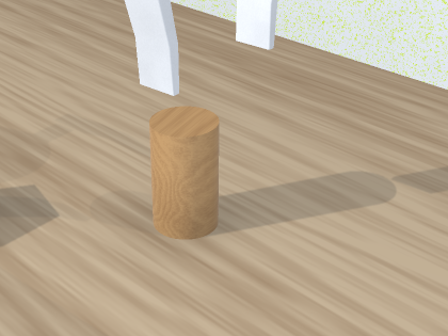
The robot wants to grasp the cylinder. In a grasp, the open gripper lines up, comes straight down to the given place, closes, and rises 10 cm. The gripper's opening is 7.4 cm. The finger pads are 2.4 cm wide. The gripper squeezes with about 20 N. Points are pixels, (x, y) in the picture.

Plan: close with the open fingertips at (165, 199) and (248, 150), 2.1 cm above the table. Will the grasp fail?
Yes
